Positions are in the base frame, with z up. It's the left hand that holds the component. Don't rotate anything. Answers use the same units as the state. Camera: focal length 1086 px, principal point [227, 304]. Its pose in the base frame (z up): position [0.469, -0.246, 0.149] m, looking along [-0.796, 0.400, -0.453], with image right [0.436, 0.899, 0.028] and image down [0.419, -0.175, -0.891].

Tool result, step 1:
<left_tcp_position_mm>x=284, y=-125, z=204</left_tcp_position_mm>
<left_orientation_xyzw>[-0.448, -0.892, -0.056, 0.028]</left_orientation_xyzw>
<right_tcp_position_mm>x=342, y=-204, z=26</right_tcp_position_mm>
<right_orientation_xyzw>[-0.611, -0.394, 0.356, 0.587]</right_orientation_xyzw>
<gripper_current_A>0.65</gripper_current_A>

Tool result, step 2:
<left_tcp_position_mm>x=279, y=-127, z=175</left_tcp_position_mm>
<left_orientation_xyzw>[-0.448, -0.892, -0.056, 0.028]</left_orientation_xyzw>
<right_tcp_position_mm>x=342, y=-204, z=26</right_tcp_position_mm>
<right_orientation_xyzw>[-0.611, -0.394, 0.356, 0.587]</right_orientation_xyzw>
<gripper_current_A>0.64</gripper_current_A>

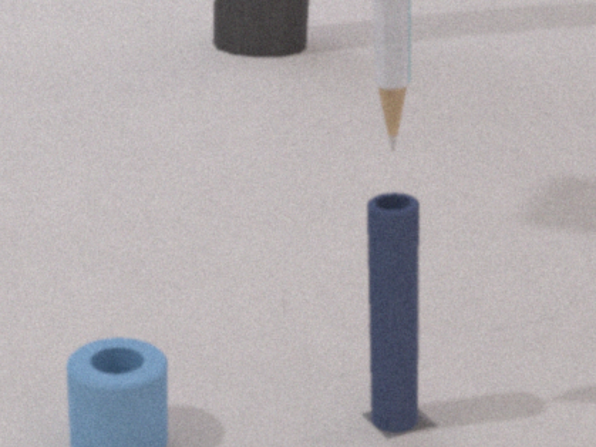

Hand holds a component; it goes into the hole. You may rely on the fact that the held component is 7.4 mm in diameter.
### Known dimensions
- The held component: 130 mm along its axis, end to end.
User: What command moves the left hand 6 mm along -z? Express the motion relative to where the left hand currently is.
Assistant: x=0, y=0, z=-6
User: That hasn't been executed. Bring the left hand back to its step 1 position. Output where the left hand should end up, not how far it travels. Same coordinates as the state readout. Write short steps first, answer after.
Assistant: Now at x=279, y=-127, z=175
Move by x=5, y=2, z=29
x: 279 + 5 = 284
y: -127 + 2 = -125
z: 175 + 29 = 204
Answer: x=284, y=-125, z=204
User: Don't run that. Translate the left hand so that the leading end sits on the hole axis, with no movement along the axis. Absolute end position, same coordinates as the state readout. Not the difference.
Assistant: x=279, y=-127, z=175
